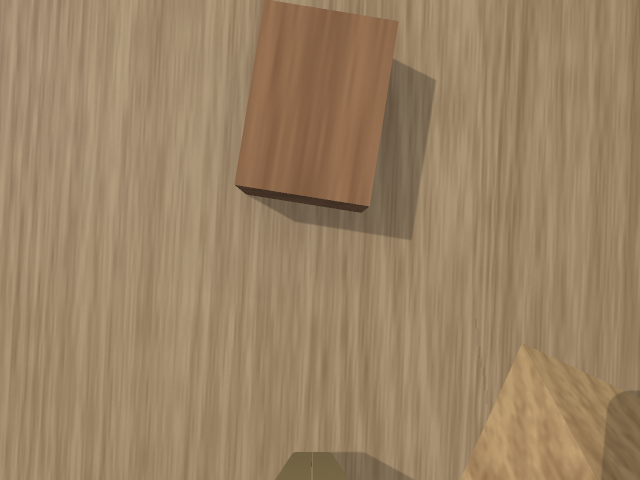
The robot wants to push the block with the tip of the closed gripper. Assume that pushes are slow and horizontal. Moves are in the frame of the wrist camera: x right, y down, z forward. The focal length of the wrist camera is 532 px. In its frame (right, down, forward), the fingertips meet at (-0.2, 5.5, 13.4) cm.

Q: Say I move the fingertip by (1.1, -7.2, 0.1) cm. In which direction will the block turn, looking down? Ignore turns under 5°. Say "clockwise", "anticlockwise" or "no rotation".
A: anticlockwise

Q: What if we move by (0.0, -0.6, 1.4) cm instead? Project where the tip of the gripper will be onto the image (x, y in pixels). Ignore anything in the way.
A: (312, 416)

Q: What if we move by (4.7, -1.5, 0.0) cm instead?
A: (497, 399)
